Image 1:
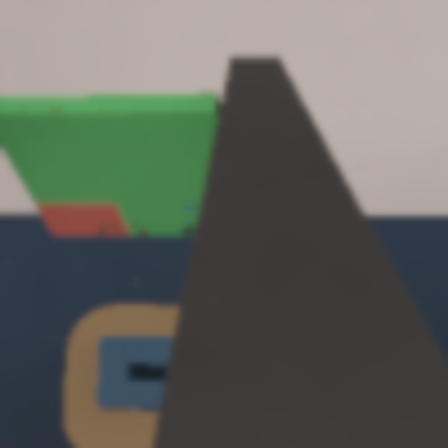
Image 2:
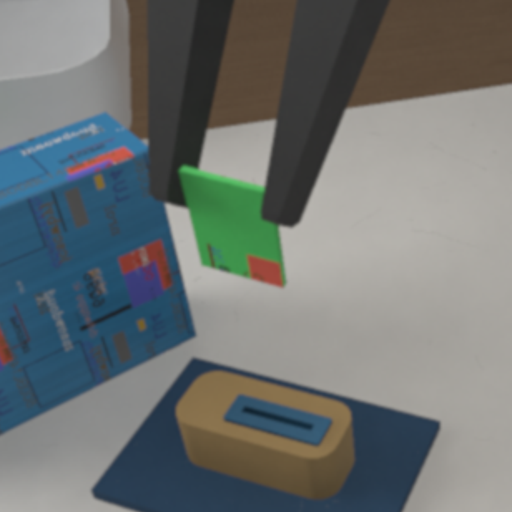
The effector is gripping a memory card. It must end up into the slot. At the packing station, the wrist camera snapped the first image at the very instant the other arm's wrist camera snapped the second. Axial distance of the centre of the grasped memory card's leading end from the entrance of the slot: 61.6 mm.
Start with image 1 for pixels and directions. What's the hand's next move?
Tilt the memory card's top 4° right and 6° toward the bottom of the picture, pivoting on its leading end. Move the memory card 0.50 cm toward the bottom of the picture. Then slide it straight in.
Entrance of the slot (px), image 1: x=207, y=373
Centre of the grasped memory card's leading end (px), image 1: x=154, y=227
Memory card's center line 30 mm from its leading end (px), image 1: x=100, y=112
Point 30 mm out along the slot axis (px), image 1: x=185, y=329
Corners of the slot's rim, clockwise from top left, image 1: x=127, y=363, x=289, y=365, x=289, y=382, x=126, y=380
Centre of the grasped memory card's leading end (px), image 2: x=243, y=274
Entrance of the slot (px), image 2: x=277, y=418
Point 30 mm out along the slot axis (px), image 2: x=265, y=349
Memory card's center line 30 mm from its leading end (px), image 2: x=227, y=185
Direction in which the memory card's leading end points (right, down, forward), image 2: [0.00, 0.61, 0.80]
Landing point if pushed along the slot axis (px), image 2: x=271, y=429
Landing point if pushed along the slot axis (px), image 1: x=206, y=341
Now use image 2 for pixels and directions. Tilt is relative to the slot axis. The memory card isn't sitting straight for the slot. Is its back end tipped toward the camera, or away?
Toward
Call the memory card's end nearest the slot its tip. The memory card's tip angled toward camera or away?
away
